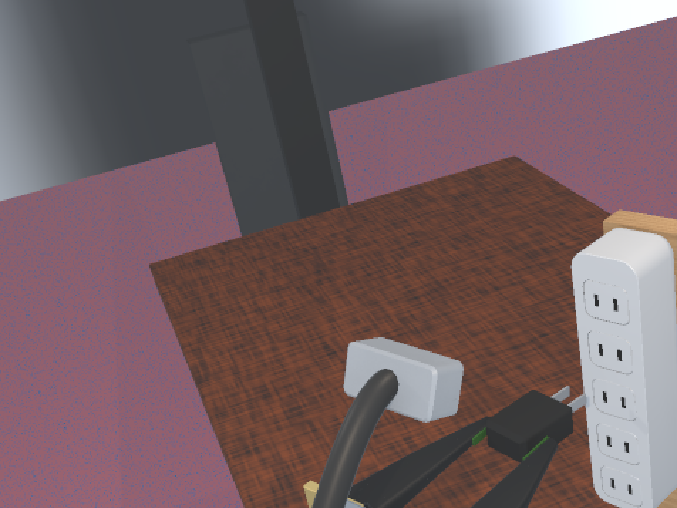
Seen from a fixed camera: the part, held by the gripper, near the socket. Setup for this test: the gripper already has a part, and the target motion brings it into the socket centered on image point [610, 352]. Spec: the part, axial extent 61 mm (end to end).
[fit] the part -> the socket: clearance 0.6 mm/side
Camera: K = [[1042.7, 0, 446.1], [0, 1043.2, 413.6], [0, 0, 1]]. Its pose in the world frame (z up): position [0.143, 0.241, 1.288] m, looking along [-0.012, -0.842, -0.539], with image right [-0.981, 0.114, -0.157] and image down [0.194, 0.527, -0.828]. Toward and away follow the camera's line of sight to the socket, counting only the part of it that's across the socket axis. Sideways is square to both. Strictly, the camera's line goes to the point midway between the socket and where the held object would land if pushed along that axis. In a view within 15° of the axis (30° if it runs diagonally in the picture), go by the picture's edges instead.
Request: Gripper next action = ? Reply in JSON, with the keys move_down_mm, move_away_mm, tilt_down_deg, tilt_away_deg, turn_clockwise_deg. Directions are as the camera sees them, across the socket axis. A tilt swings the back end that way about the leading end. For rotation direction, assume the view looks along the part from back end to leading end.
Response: {"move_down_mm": -6.4, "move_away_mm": -20.9, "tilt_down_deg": 4, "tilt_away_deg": -4, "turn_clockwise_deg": -3}
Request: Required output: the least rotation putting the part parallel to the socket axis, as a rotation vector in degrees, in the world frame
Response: [0, 0, 6]
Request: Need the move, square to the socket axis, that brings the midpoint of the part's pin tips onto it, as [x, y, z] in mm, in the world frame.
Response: [-6.8, 7.6, 19.3]
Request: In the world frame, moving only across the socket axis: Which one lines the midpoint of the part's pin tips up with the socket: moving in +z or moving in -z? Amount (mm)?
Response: +z, 19.3 mm
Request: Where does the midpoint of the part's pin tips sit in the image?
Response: (577, 394)
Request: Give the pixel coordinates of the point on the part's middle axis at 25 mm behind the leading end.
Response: (547, 414)
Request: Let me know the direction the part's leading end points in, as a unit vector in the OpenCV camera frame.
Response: [0.73, -0.47, 0.50]
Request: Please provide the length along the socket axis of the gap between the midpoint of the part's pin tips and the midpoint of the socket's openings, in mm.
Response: 20.4 mm
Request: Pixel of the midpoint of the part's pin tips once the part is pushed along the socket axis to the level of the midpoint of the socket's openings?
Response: (597, 377)
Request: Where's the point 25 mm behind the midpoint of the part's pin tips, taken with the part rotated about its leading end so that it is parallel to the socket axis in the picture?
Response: (551, 415)
